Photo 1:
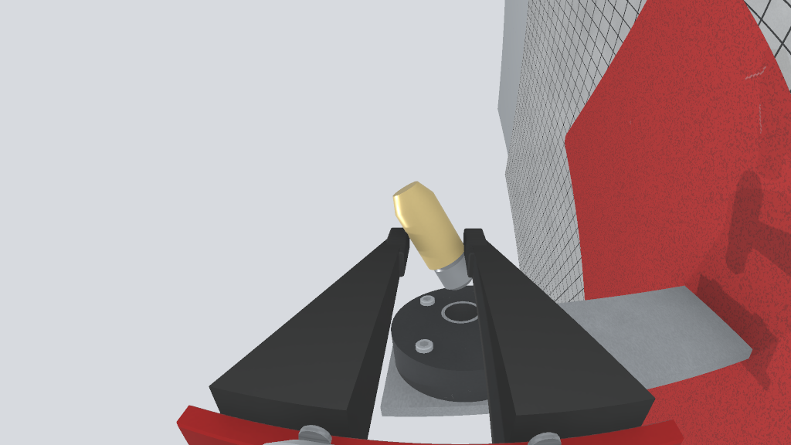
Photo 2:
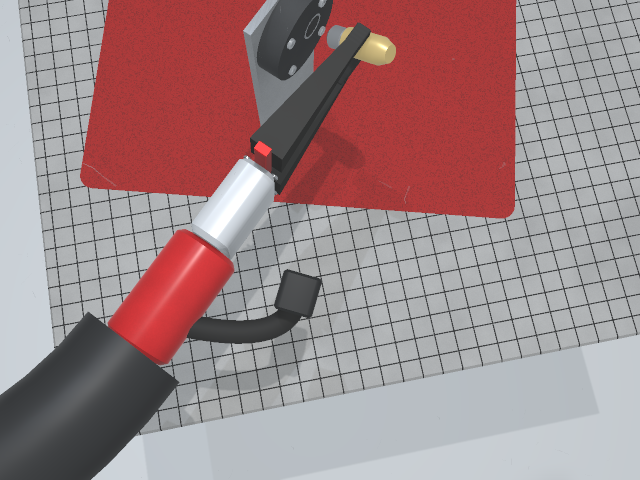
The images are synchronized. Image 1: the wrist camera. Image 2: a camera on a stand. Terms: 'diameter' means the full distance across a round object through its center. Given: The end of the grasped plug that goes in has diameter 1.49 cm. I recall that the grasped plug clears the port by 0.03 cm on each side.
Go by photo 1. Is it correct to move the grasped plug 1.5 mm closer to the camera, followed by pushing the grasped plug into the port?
Not yet. Swing the grasped plug's tail end 25.5° right, pivoting on its tip. Then make that move, and guide it straight in.
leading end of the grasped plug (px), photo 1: (461, 282)
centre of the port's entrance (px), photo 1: (461, 311)
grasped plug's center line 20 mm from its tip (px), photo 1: (439, 245)
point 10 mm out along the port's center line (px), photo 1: (461, 292)
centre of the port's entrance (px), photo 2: (312, 26)
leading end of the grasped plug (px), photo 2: (331, 35)
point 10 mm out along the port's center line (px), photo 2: (325, 34)
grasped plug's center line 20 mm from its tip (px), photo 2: (355, 43)
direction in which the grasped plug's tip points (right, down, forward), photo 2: [-0.75, -0.40, 0.53]
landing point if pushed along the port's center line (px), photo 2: (313, 24)
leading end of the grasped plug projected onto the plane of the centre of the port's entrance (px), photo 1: (462, 310)
